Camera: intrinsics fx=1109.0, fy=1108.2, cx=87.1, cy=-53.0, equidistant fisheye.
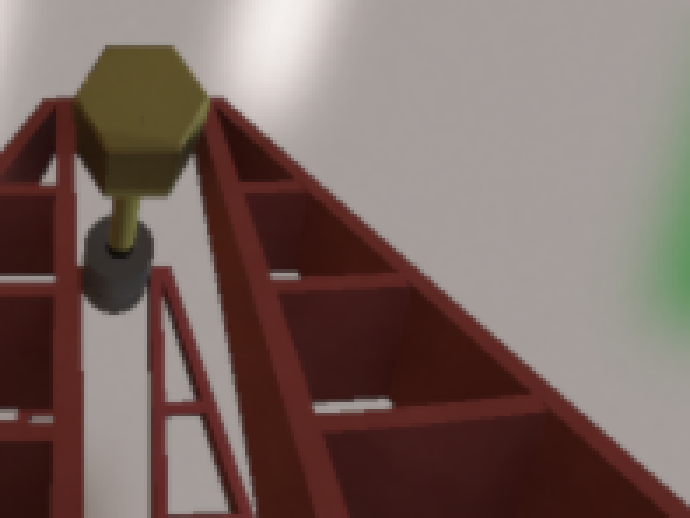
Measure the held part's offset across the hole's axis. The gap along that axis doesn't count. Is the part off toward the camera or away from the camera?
toward the camera
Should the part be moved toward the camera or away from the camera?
away from the camera
